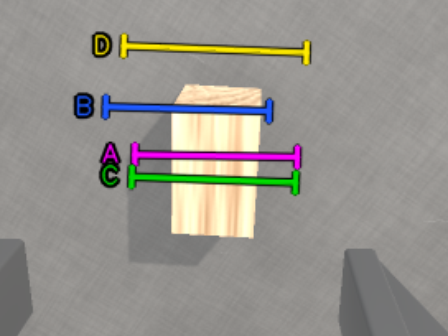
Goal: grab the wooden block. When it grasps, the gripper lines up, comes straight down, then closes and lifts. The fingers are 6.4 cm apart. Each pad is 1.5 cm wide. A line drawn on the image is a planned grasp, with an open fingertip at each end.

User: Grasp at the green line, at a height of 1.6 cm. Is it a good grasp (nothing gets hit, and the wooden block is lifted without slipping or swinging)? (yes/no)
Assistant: yes
